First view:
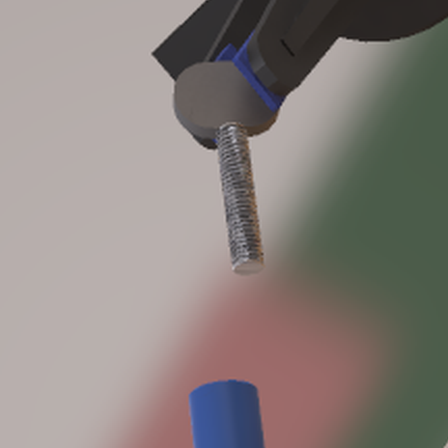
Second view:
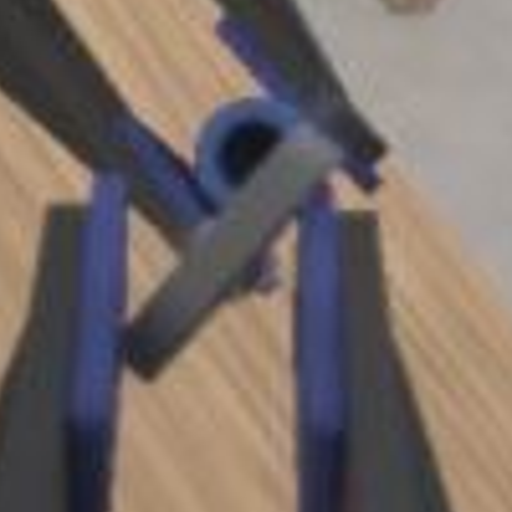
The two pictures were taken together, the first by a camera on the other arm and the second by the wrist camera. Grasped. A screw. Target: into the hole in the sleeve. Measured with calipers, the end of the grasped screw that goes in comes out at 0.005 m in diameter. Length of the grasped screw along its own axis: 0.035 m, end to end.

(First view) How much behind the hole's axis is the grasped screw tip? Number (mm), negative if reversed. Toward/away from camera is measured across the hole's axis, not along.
+6.0
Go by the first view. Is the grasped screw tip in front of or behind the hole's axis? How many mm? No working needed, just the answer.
Behind, 6.0 mm
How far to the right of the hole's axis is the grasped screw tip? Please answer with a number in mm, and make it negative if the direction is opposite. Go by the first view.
+5.8
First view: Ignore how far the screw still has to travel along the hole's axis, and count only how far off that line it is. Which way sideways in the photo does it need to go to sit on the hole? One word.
left
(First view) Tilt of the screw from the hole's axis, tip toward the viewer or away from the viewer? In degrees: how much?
0°
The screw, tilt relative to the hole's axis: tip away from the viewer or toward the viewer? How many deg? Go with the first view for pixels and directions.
0°
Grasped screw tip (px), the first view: [248, 268]
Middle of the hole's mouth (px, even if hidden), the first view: [222, 391]
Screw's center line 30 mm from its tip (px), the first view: [226, 94]
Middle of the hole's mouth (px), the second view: [254, 157]
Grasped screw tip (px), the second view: [242, 260]
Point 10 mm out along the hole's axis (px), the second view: [251, 149]
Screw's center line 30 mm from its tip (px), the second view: [226, 254]
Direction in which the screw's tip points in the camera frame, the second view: [0.03, 0.05, 1.00]
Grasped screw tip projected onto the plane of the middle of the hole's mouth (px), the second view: [250, 264]
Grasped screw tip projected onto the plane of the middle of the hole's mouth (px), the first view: [265, 399]
